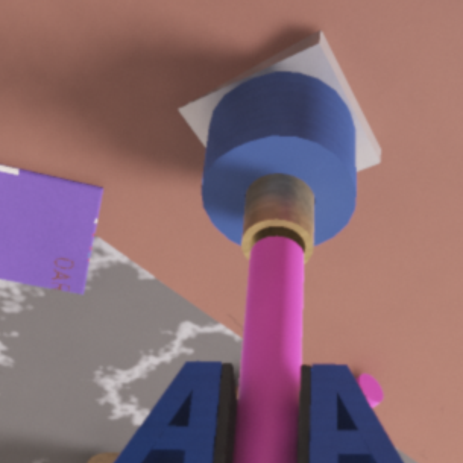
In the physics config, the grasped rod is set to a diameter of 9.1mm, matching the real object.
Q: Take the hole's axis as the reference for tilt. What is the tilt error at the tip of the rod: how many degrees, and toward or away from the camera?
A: 3.9° away from the camera
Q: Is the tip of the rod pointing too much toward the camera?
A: No
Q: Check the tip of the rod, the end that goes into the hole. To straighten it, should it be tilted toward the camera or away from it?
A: Toward the camera
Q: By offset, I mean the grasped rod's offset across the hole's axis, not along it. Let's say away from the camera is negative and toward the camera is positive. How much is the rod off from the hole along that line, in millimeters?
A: +3 mm
